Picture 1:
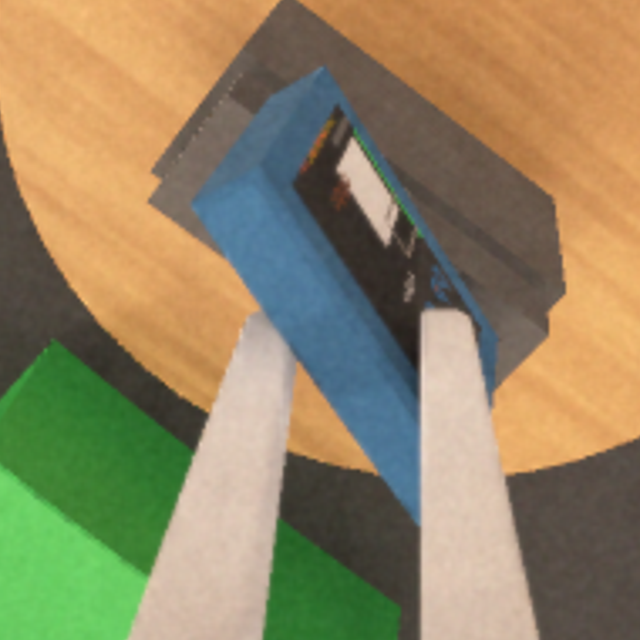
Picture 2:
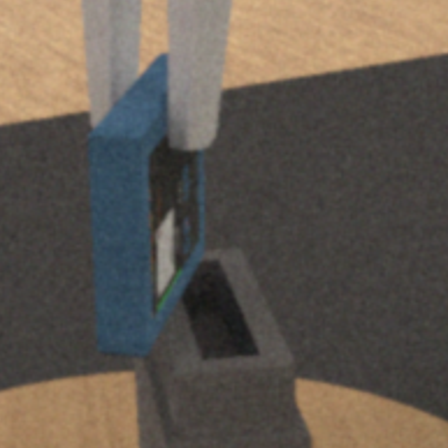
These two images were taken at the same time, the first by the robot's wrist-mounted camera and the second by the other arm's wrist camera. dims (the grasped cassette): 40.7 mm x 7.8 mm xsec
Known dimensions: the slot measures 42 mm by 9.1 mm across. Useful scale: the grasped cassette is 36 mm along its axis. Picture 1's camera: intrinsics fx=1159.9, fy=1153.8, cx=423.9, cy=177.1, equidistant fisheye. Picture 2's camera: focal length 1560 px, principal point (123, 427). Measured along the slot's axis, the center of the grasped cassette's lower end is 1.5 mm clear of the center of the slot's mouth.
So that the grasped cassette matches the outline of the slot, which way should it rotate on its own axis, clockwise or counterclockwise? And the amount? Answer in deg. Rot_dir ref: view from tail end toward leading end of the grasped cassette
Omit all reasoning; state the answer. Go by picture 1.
Counterclockwise, 21°

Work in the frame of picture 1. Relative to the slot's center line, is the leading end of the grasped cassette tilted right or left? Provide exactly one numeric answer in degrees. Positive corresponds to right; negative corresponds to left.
2

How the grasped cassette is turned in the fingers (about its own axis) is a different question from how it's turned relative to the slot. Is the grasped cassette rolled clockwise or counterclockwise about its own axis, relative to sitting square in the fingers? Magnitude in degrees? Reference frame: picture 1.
Counterclockwise, 31°

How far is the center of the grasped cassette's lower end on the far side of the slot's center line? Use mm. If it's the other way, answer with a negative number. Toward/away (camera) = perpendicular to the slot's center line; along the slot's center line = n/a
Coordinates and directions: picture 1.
-9.0

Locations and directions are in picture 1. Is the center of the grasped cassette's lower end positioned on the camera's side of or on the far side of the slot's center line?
Camera's side

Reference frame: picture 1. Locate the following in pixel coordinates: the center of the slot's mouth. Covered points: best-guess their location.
(348, 270)

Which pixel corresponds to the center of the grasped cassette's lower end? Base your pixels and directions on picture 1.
(388, 217)

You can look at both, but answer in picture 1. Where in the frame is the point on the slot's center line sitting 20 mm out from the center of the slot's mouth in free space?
(328, 347)

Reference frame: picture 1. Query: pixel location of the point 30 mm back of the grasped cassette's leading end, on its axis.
(351, 333)

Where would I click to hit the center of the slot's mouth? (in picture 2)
(211, 305)

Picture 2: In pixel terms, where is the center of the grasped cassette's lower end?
(154, 304)

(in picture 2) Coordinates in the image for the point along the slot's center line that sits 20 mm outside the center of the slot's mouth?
(207, 190)

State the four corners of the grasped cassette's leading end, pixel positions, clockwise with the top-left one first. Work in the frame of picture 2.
(165, 258), (197, 260), (142, 357), (105, 354)

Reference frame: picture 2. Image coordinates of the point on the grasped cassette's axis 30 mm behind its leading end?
(149, 128)

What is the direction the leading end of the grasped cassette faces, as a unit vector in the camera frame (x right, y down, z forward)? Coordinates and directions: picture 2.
[0.03, 0.87, 0.49]

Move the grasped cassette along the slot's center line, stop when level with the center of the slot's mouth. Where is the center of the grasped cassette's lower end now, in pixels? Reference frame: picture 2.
(154, 312)

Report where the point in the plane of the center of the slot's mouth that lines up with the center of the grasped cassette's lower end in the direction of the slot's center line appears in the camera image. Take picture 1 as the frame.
(389, 212)

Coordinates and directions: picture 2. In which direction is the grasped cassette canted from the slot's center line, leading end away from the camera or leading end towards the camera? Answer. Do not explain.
Away

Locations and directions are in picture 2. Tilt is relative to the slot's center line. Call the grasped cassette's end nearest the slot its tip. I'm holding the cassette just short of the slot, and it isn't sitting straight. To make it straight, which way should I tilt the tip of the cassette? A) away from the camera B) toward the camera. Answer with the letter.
B
